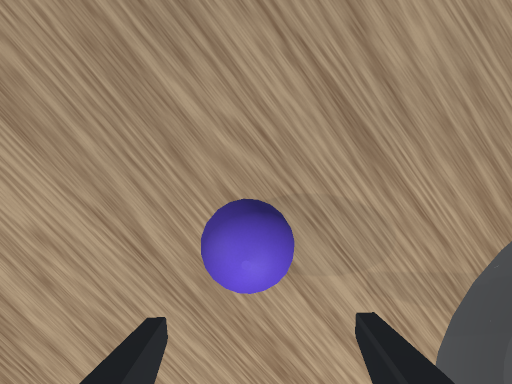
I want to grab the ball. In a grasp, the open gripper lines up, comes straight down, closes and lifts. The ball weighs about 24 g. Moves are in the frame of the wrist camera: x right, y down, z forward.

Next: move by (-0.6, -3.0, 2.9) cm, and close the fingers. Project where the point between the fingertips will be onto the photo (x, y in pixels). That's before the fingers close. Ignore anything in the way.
(246, 232)

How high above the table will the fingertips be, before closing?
2.4 cm

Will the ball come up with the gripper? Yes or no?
Yes

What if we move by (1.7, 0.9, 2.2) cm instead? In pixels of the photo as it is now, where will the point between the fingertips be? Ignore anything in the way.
(300, 325)

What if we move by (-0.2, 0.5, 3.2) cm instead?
(255, 308)

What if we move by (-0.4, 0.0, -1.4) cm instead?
(247, 343)
